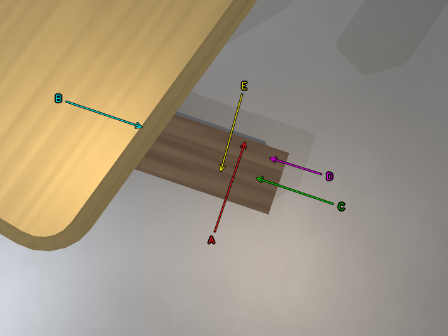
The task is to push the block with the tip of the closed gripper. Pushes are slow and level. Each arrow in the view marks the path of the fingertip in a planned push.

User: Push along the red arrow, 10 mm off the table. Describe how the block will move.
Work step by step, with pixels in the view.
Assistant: The push goes from [214, 231] to [244, 142].
In the view, it goes mostly up.
The center of mass is at [196, 157].
The push's line passes right of the center of mass.
Pushing up, right of the center of mass, turns it counterclockwise.
Answer: It slides, and turns counterclockwise by about 50° (seen from above).
